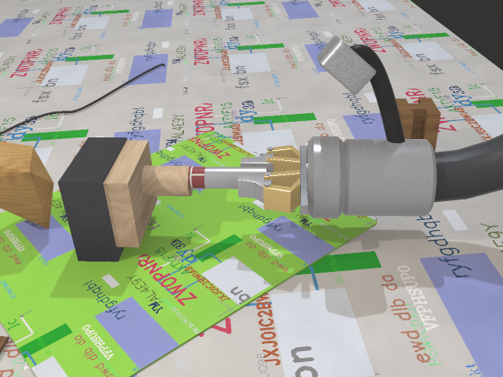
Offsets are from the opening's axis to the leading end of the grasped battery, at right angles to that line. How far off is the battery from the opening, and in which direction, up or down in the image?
3 mm up
